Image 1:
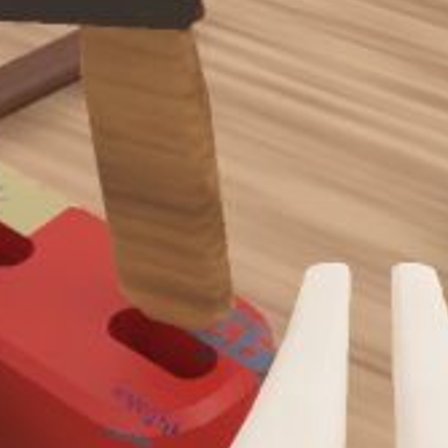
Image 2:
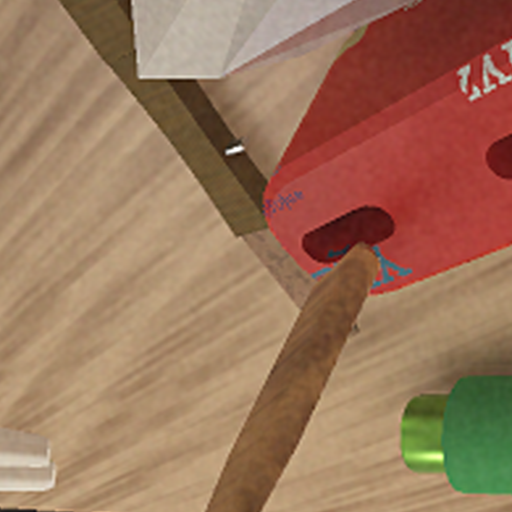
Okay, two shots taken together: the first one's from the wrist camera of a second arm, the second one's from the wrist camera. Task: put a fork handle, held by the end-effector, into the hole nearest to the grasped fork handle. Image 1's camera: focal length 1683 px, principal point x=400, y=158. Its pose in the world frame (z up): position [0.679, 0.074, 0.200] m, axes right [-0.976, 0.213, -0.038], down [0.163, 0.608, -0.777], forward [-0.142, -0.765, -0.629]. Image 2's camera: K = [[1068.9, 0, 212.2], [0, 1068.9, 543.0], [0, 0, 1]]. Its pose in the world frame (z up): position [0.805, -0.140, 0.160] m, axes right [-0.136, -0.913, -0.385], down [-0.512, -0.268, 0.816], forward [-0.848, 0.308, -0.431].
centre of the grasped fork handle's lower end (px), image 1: x=179, y=317
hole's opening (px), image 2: x=346, y=235
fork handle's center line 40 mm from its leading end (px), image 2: x=259, y=455
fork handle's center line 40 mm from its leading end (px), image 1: x=144, y=83
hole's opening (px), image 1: x=162, y=342
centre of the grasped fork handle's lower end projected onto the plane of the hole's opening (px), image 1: x=181, y=329
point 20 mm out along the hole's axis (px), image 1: x=142, y=232

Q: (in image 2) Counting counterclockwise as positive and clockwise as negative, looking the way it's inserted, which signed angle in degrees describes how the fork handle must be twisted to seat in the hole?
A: -16°

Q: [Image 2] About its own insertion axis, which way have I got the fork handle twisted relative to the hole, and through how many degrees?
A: Counterclockwise, through 16 degrees.
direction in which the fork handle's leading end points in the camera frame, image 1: [0.02, 0.77, 0.64]
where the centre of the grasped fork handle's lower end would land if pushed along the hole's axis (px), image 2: x=357, y=251

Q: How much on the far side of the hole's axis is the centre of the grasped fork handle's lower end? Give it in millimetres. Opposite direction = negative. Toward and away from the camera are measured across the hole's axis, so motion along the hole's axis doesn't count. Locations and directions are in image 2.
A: 2.1

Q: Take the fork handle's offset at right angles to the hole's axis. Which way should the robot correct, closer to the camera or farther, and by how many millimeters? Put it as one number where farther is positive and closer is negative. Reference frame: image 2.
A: -2.1 mm
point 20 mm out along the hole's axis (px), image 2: x=303, y=326
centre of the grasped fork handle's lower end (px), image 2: x=353, y=261
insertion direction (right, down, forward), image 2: [0.39, -0.82, 0.43]
